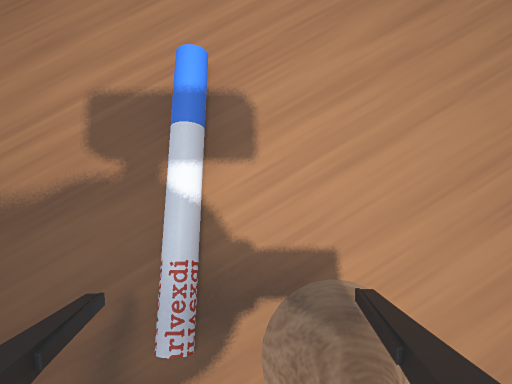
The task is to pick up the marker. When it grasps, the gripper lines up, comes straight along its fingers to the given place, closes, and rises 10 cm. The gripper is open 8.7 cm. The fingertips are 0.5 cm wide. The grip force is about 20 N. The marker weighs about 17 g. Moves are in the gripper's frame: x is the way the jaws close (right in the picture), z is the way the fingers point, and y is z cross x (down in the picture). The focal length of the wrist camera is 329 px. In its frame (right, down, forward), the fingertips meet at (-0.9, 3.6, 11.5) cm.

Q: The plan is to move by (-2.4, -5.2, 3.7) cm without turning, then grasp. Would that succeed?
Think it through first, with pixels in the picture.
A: Open fingertips: (78, 147) and (276, 144)
Their height above the table: 2.0 cm
Way in: clear.
Between the pads: nothing. They close 0.3 cm short of it.
Answer: No.

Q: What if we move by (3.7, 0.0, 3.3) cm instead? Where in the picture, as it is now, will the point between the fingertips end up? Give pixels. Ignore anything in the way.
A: (318, 261)

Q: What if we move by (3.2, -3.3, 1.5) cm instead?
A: (314, 195)
